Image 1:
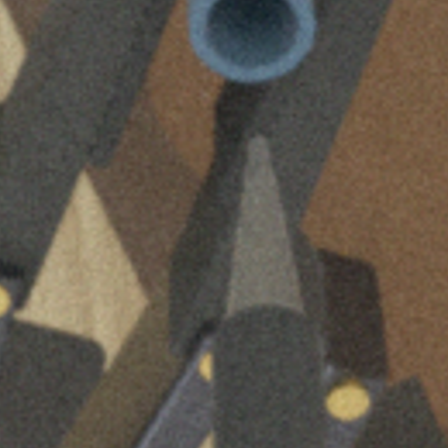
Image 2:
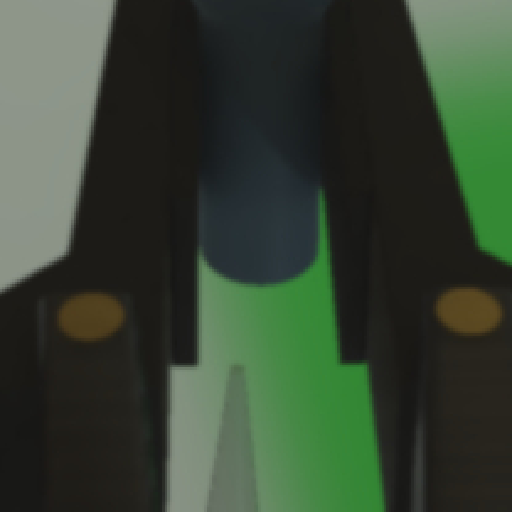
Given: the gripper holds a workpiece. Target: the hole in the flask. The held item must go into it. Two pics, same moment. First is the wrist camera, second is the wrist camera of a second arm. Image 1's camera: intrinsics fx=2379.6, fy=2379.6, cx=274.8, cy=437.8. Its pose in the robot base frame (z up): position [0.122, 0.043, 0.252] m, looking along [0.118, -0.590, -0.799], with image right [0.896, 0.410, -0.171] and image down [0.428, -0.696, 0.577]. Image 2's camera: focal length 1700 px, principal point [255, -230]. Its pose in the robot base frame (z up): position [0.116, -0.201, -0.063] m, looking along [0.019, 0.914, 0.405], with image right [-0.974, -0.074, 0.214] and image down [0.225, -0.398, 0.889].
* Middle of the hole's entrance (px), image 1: [251, 27]
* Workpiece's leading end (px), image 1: [258, 142]
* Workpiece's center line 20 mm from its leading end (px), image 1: [264, 285]
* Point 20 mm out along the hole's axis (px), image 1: [256, 146]
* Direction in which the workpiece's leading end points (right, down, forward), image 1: [-0.03, -0.71, 0.70]
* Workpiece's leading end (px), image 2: [237, 368]
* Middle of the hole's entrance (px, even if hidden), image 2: [259, 245]
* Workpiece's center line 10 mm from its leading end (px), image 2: [234, 448]
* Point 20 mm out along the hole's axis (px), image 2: [258, 398]
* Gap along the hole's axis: 11 mm
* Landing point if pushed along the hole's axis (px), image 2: [237, 279]
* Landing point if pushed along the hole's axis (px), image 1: [255, 76]
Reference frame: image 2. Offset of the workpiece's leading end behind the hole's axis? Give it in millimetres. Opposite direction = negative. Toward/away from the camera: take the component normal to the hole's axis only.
-5
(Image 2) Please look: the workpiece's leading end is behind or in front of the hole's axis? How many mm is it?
5 mm in front
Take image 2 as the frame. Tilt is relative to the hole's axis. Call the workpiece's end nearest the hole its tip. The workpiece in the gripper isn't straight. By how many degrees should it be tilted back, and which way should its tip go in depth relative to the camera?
4°, tip toward the camera
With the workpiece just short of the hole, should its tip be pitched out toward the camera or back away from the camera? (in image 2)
Out toward the camera
